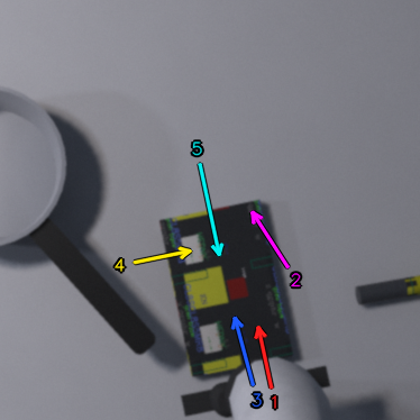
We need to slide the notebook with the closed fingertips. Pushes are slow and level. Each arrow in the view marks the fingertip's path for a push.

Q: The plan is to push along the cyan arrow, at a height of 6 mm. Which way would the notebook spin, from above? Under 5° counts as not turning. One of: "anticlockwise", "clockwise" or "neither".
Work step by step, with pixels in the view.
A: The push goes from (200, 164) to (219, 254).
In the view, it goes mostly down.
The center of mass is at (225, 287).
The push's line passes through the center of mass.
Pushing down, through the center of mass, slides it with almost no turn.
Answer: neither
